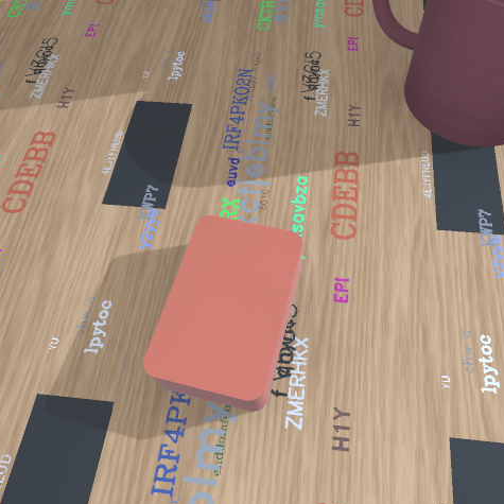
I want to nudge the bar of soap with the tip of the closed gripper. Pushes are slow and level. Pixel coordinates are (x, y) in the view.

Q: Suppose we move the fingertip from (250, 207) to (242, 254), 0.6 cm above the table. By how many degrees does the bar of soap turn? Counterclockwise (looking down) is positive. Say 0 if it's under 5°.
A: 0
